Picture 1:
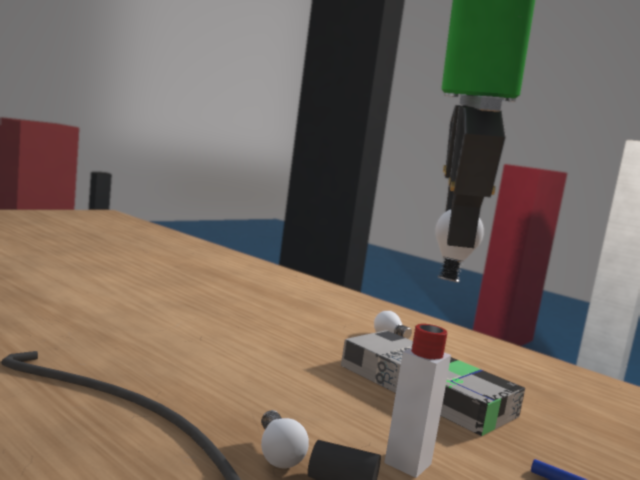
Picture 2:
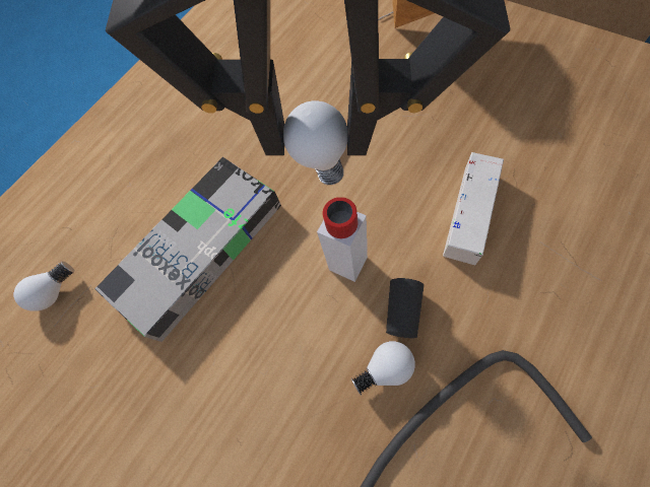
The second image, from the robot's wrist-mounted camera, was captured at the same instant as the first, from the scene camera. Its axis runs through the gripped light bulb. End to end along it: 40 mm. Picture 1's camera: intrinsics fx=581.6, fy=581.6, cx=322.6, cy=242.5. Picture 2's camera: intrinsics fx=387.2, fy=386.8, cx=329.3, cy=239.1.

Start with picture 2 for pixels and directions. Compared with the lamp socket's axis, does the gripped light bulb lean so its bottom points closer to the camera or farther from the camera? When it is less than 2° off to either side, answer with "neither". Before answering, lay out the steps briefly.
Bottom at (331, 174)
30 mm back along its center line: (313, 130)
If it were straight, that would be at (324, 133)
The difference has a component of 5.2 px farther from the camera
At about 2.08 px/mm, that's 5.2 / 2.08 = 2.5 mm
Its upper end leans asin(2.5 / 30) = 5° that way, so its bottom points closer to the camera
So: Closer
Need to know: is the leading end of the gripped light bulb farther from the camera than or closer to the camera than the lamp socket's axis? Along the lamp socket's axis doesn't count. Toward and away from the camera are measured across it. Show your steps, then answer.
Picture 2: bottom at (331, 174), lamp socket at (339, 211)
Picture 1: bottom at (448, 279), lamp socket at (431, 328)
Let g be the gap along the axis, d the offset away from picture 2's camera, and s the offset to the right in picture 2
s ≈ -0.7 mm
In picture 2 it looks 17.3 mm out along the axis: 0.46 g + 0.89 d = 17.3
In picture 1 it looks 28.2 mm out along the axis: 0.96 g + 0.07 d - 0.28 s = 28.2
Solving: g = 28.8 mm, d = 4.5 mm
So: Farther
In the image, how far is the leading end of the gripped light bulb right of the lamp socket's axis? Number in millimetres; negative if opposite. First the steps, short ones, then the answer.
Bottom at (331, 174), lamp socket at (339, 211)
Gap along the axis ≈ 28.9 mm
Pushed straight in, it lands at (337, 204)
Its miss has a component of 1.3 px left
Scale that way ≈ 1.91 px/mm
Offset = 1.3 / 1.91 = 0.7 mm
So: -0.7
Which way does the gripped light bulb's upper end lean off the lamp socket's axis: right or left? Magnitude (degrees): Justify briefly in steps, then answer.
Bottom at (331, 174)
30 mm back along its center line: (313, 130)
If it were straight, that would be at (324, 133)
The difference has a component of 10.2 px left
At about 2.57 px/mm, that's 10.2 / 2.57 = 4.0 mm
Its upper end leans asin(4.0 / 30) = 8° that way, so its bottom points right
So: 8° left
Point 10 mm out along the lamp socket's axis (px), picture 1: (434, 311)
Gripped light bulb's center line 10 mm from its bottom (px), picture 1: (452, 261)
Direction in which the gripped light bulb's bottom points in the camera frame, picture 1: [-0.21, 0.98, 0.04]
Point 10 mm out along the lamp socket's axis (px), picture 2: (338, 202)
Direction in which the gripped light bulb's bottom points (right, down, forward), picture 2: [0.24, 0.43, 0.87]
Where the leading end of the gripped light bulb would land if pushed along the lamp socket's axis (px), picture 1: (439, 329)
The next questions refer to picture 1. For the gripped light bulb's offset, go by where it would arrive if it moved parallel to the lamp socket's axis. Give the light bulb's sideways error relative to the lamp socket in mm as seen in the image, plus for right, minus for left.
+4.3 mm
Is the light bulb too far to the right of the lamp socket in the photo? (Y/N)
Y
